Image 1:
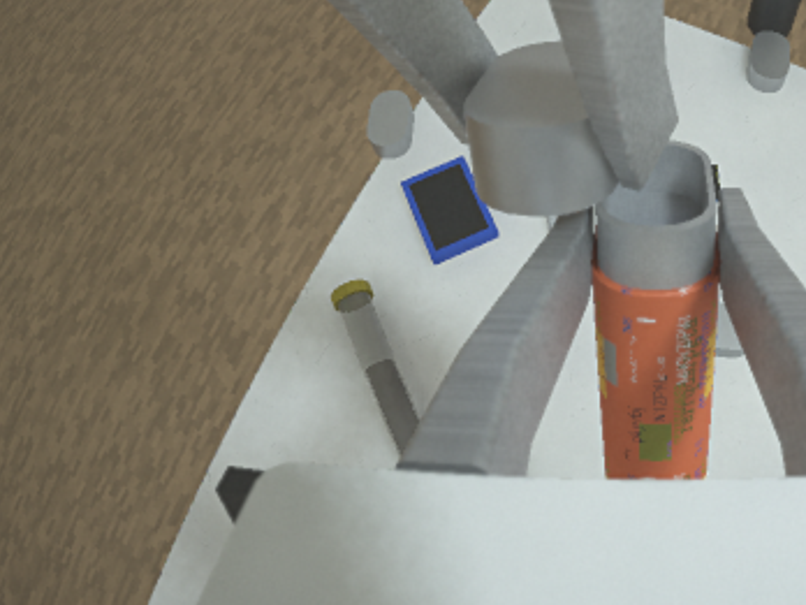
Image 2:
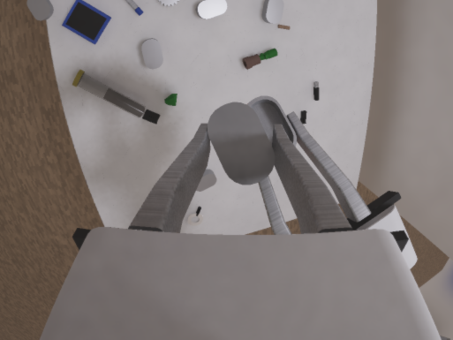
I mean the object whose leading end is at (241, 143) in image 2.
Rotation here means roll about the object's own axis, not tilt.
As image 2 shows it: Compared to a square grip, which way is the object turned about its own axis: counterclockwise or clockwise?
counterclockwise
